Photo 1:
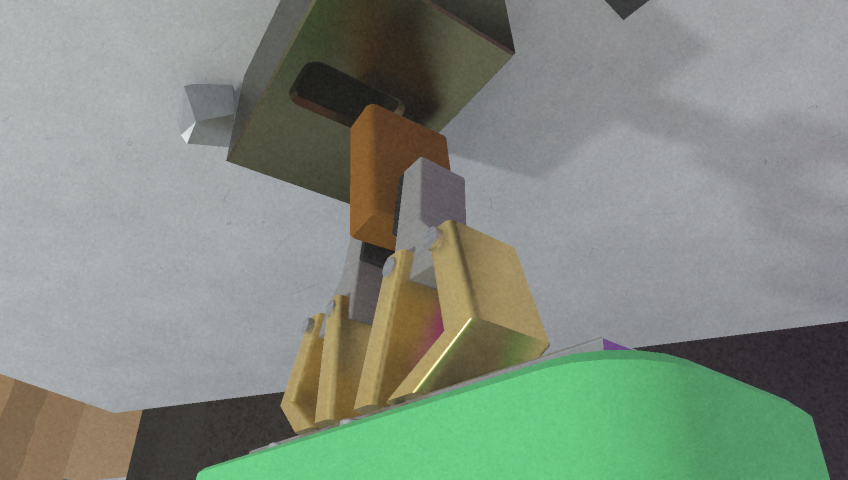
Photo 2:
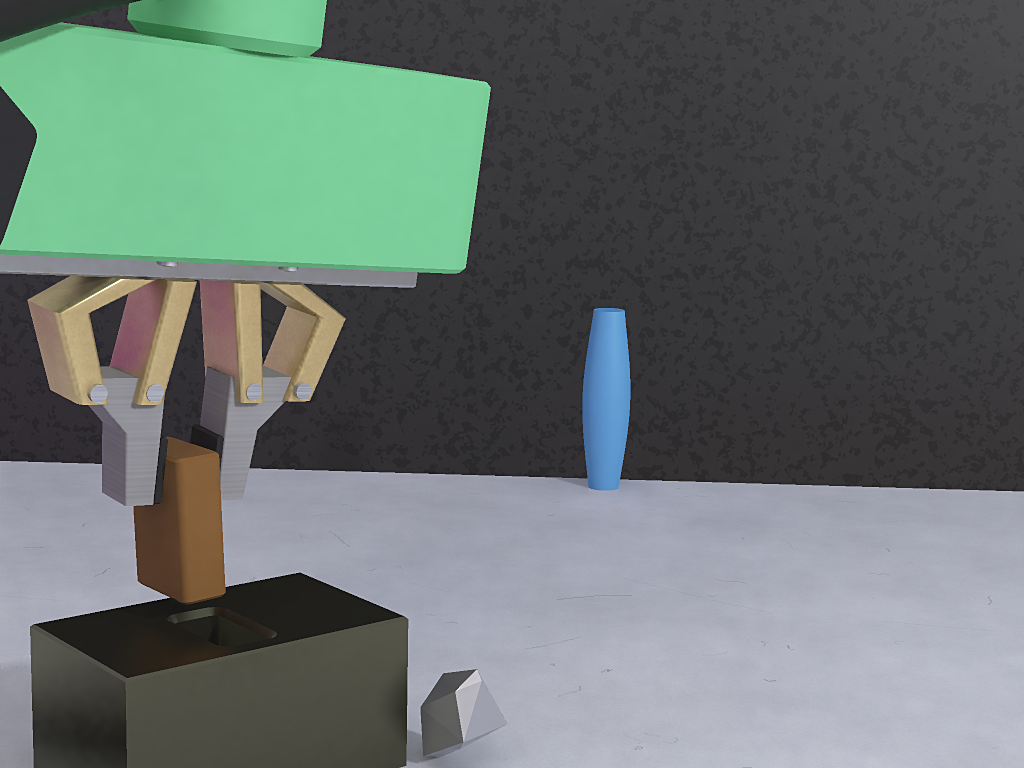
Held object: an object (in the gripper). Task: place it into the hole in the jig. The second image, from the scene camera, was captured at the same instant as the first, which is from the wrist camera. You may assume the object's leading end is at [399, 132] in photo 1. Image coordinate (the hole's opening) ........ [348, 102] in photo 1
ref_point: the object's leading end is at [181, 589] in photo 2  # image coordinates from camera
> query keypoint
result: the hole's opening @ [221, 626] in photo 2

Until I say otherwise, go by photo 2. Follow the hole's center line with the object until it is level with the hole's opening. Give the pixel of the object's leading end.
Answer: [181, 613]
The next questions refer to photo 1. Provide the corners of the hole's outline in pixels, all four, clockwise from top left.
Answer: [313, 63], [402, 106], [378, 135], [292, 97]
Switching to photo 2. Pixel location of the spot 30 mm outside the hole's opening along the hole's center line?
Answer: [220, 511]
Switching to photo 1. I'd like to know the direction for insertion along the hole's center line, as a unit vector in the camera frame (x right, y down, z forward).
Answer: [-0.05, -0.84, 0.53]
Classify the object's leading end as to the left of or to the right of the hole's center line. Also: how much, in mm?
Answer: 14.7 mm right
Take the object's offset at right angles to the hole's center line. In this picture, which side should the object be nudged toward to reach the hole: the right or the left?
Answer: It should be nudged toward the left.
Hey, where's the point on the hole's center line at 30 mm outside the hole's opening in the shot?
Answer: [343, 184]
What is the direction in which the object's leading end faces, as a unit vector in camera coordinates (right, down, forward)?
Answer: [-0.08, -0.83, 0.55]
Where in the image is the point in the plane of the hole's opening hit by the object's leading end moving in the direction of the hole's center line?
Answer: [399, 116]
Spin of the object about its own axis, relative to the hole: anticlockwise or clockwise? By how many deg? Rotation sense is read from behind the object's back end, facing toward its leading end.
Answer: 0°
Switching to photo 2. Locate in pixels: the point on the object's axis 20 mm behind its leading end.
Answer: [177, 514]
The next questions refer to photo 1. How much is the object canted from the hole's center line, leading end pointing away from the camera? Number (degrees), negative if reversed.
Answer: 2
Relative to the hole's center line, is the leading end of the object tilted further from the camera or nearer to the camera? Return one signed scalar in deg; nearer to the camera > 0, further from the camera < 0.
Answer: -2
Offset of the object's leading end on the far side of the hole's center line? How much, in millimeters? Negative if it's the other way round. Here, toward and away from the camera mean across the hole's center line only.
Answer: 4.8
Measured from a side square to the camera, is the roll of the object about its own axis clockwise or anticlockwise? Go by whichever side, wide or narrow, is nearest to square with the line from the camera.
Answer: Clockwise
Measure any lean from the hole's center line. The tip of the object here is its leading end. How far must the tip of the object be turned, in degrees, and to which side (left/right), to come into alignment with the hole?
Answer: 2 degrees, right
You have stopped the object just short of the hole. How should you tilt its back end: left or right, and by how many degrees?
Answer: Left, 2°
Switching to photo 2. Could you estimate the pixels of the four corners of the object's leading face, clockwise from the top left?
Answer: [138, 582], [176, 574], [224, 595], [186, 605]
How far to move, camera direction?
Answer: 11.7 mm toward the camera.
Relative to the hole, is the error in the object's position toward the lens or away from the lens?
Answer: Away from the lens
